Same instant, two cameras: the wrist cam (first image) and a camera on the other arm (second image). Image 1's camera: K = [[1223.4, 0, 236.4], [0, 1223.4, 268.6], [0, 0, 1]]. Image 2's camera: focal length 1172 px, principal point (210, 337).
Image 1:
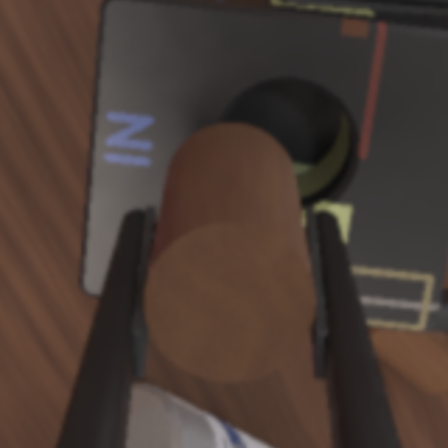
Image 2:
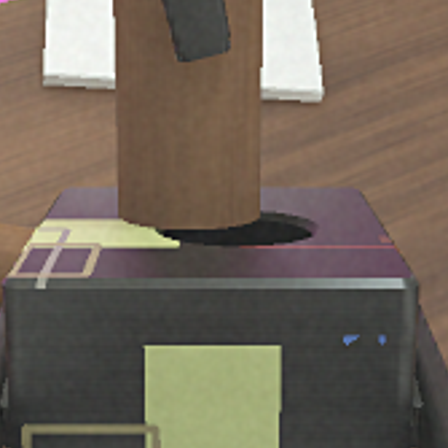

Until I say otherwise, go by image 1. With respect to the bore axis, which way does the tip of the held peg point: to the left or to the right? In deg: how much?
0.0 degrees
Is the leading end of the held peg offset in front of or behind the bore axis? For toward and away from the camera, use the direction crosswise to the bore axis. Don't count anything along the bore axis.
Behind
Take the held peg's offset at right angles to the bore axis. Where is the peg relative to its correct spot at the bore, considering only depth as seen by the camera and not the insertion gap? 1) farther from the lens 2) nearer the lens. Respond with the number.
1
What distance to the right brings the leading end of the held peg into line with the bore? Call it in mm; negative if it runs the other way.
+8.2
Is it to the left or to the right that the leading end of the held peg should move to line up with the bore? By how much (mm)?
Right, 8.2 mm
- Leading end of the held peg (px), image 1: (230, 187)
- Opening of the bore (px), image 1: (286, 150)
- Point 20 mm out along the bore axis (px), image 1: (292, 192)
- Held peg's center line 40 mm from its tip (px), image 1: (229, 289)
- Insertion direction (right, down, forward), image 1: [0.00, -0.35, 0.94]
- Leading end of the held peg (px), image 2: (189, 214)
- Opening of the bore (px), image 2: (237, 227)
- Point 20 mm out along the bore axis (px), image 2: (238, 64)
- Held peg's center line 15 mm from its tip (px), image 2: (188, 98)
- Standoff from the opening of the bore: 0.1 mm
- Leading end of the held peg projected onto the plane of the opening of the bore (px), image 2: (189, 215)
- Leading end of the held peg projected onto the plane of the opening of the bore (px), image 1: (230, 186)
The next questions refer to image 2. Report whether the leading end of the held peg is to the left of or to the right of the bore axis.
Left
